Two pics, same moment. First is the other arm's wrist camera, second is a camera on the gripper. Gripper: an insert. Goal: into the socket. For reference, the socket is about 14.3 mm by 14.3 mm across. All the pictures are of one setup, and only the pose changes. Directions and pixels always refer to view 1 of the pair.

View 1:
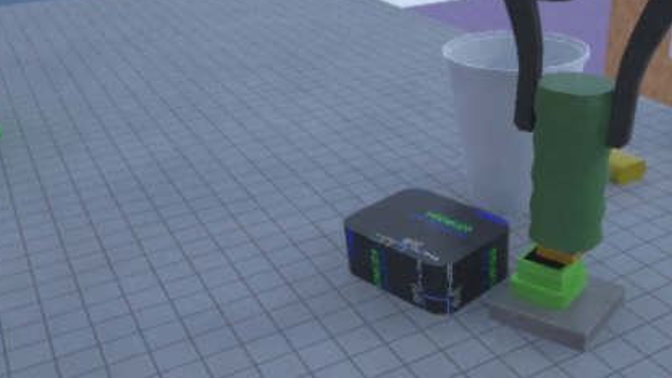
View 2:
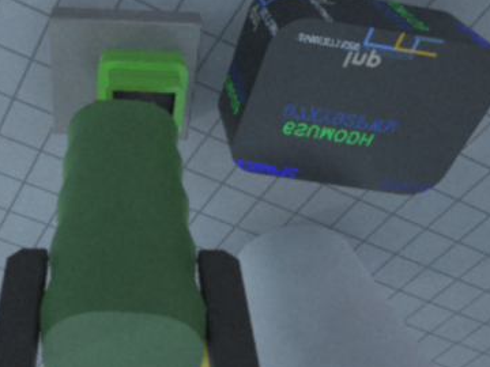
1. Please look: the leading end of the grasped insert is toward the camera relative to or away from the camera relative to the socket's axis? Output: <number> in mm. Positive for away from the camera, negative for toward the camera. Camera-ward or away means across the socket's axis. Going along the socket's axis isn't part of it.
-1.6

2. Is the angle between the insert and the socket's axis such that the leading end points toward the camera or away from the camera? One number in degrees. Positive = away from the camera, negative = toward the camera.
0

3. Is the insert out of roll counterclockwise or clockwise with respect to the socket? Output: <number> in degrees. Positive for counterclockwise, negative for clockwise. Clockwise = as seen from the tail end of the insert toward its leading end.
-2
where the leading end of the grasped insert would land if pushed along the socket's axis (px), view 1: x=563, y=258

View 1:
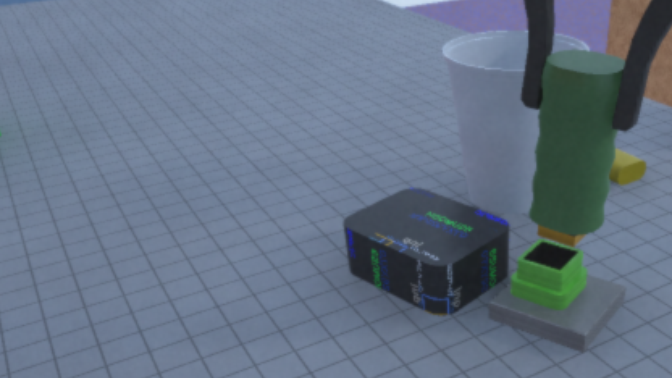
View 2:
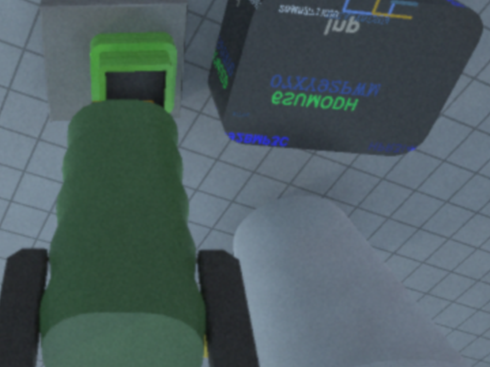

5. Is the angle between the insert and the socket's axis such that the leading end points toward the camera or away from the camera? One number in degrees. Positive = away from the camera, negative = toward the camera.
1

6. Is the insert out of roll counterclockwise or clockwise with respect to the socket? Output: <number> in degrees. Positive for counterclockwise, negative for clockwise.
0
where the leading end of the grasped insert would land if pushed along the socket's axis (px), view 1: x=562, y=255

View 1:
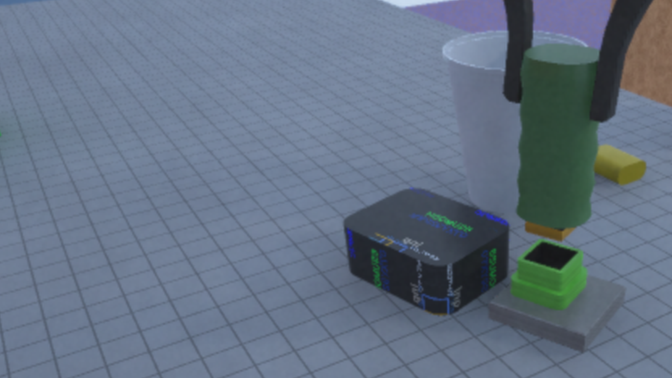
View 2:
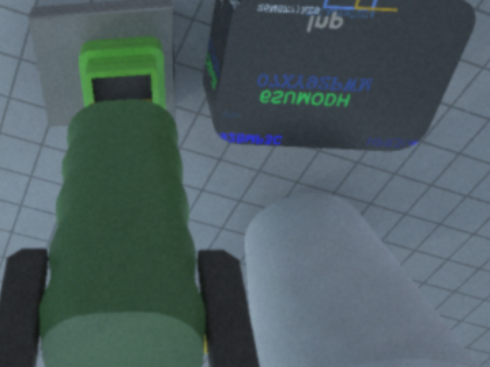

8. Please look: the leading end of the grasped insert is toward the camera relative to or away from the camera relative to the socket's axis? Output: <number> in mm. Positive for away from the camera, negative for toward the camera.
-0.3

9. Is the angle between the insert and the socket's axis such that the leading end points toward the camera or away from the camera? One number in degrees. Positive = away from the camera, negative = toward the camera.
0

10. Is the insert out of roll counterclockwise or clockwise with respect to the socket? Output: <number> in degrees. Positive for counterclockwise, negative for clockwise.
0
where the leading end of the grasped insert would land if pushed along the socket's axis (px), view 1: x=550, y=255

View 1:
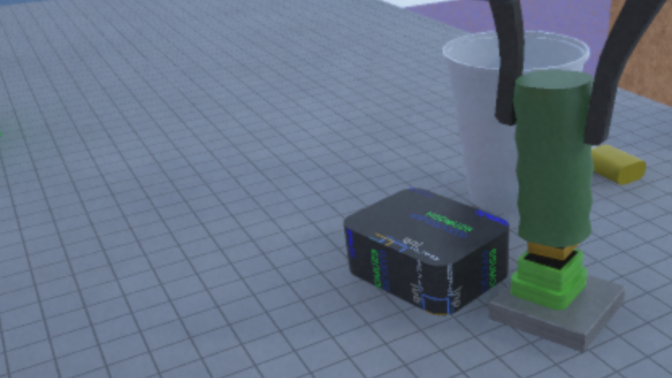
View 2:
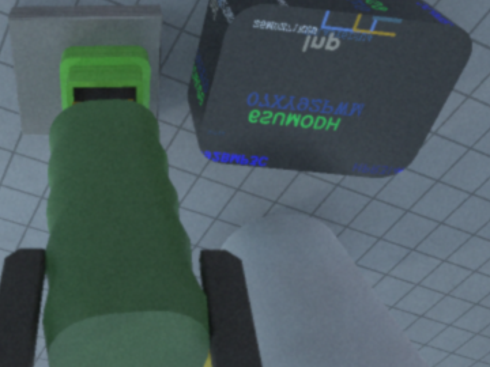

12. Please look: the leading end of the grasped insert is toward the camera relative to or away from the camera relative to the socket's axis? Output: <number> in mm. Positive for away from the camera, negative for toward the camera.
1.1

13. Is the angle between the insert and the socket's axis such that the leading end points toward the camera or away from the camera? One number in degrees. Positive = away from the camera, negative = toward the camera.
-2

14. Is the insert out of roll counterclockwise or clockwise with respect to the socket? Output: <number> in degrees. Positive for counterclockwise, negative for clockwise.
0
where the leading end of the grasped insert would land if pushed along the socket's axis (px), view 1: x=554, y=253

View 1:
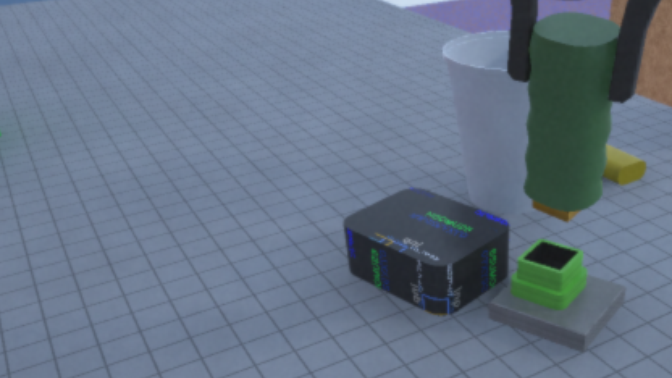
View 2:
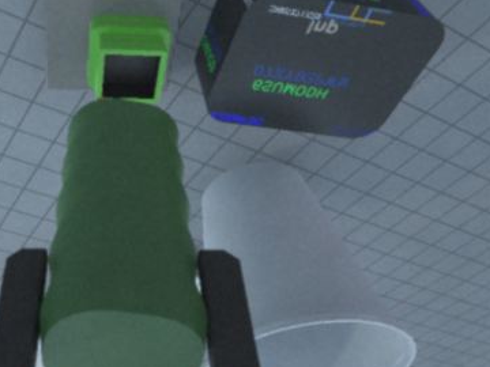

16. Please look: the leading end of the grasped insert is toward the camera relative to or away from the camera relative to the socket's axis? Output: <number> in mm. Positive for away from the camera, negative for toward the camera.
-3.4

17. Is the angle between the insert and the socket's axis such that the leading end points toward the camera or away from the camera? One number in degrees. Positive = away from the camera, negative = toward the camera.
9

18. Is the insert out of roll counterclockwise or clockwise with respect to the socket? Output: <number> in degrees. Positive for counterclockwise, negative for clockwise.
-6
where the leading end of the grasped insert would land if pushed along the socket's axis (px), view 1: x=557, y=260

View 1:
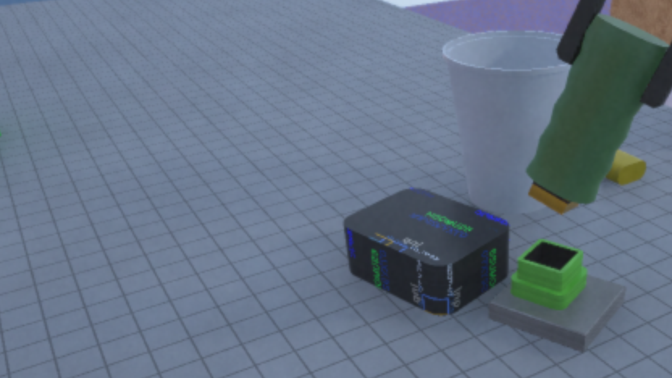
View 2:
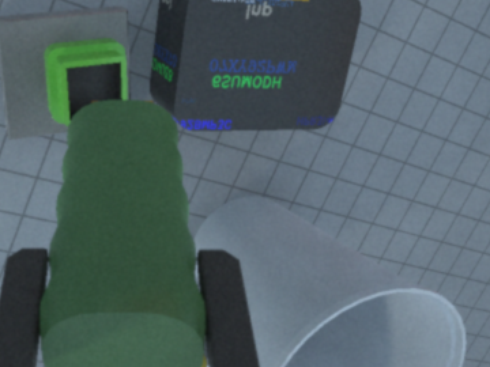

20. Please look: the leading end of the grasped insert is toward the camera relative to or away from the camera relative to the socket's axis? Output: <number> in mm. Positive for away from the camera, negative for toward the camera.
2.8

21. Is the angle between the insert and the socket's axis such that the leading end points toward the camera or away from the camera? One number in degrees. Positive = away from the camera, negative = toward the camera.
-5

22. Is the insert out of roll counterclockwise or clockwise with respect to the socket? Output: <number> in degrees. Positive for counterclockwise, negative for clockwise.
1
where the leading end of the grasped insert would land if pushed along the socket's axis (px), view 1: x=549, y=251
